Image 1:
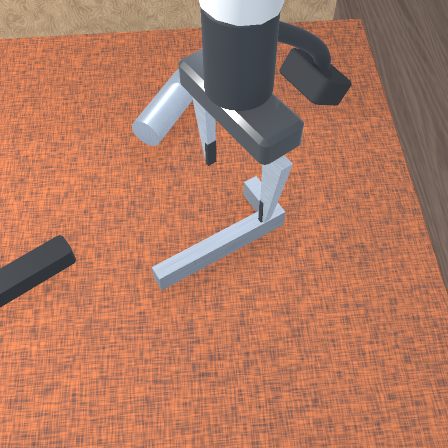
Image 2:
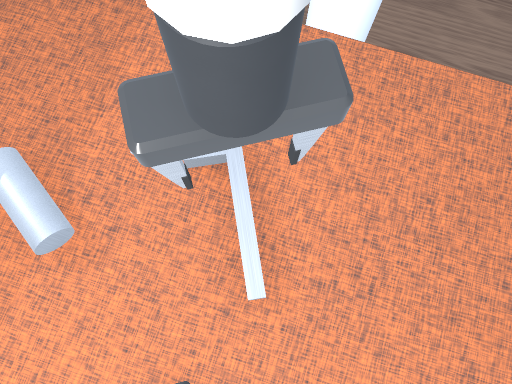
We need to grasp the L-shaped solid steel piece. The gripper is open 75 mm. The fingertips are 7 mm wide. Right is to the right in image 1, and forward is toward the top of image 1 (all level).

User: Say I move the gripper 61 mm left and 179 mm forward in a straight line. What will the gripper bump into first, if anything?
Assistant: Nothing
